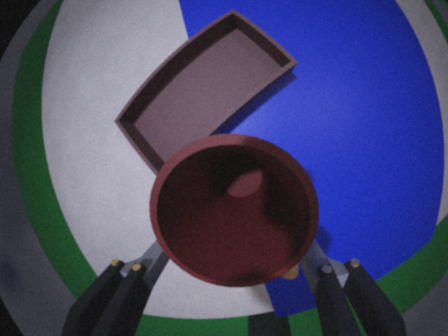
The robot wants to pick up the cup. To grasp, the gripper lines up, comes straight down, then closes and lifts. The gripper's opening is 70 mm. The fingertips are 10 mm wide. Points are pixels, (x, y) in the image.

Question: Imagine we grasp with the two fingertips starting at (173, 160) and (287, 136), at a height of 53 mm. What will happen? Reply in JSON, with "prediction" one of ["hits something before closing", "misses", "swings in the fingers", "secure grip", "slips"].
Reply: {"prediction": "slips"}
